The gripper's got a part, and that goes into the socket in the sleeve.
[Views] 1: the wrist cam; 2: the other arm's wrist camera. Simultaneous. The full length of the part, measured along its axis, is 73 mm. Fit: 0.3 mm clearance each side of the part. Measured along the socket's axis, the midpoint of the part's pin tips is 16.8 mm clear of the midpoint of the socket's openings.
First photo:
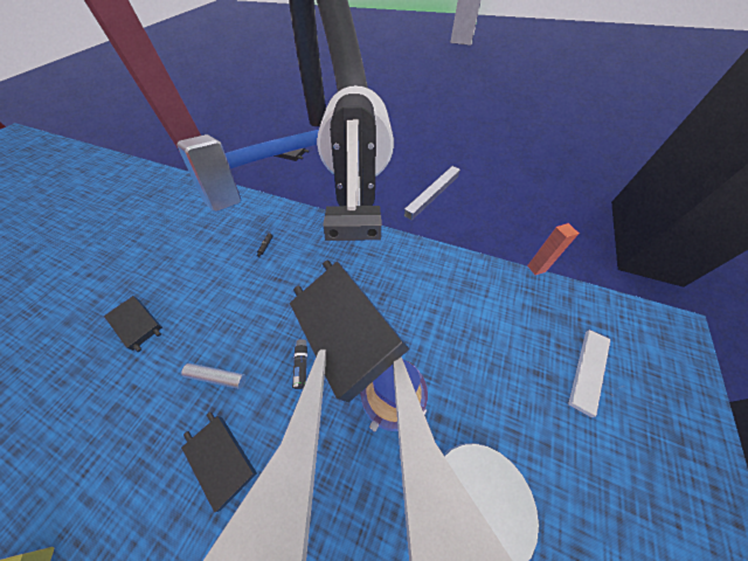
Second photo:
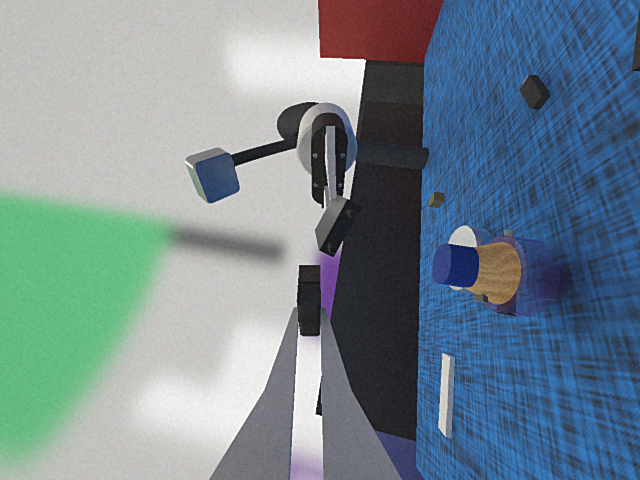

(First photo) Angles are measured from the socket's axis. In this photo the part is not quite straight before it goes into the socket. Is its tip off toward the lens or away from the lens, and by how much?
Away from the lens, 9°
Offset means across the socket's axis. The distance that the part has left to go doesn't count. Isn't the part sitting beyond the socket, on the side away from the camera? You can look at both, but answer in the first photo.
Yes
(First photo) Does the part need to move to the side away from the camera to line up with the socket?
No
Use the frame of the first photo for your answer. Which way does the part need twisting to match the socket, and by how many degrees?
Clockwise, 29°
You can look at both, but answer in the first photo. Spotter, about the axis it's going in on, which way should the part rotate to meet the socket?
Clockwise
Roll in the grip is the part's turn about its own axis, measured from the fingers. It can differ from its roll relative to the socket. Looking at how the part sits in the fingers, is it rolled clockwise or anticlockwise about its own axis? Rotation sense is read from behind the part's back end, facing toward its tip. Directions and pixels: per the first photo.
Anticlockwise
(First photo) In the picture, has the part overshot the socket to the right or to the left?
It has overshot to the left.
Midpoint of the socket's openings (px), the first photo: (352, 233)
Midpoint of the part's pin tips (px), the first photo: (311, 275)
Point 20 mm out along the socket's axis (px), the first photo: (351, 254)
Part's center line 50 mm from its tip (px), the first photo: (349, 335)
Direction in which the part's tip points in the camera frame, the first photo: [-0.49, -0.56, 0.66]
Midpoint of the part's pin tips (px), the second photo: (342, 232)
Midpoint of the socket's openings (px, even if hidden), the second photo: (310, 283)
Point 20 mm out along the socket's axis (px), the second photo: (310, 258)
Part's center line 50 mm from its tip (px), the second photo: (332, 218)
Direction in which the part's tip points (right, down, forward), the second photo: [0.03, 0.22, -0.97]
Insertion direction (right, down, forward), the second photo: [-0.01, 0.67, -0.74]
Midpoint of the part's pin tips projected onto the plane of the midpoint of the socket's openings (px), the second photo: (345, 254)
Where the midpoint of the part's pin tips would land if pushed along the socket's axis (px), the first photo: (315, 257)
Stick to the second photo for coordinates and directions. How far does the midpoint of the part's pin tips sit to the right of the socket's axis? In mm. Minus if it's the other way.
20.0
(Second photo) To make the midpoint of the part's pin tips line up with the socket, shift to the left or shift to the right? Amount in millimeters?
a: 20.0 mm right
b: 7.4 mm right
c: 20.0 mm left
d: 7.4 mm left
c
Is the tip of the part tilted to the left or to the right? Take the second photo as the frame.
The tip is tilted to the right.
